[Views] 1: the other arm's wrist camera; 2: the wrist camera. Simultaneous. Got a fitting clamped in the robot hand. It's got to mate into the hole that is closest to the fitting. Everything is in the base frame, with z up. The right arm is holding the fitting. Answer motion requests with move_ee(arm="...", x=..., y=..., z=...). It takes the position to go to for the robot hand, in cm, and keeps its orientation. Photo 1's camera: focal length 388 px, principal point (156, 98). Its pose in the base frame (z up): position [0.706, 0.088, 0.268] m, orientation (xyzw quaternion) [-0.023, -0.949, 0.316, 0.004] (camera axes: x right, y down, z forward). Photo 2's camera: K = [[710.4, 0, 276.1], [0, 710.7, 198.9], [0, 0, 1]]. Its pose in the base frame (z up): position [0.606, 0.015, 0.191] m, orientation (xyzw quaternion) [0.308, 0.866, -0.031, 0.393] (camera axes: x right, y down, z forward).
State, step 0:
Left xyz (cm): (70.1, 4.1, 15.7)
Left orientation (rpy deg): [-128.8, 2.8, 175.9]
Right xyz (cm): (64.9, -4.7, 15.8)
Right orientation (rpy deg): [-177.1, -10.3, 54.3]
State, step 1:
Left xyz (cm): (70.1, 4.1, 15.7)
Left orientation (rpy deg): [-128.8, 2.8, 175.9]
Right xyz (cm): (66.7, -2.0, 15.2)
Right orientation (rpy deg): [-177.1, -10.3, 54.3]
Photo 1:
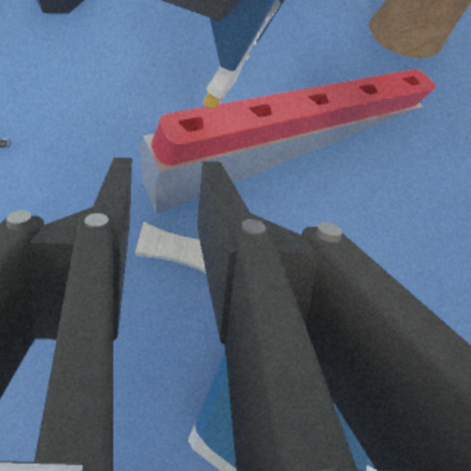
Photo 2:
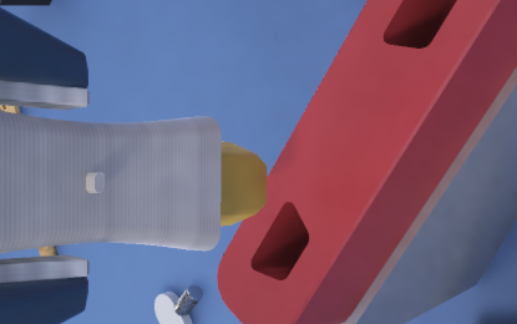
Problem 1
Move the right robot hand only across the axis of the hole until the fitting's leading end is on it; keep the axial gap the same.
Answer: move_ee(arm="right", x=67.4, y=-1.4, z=15.4)
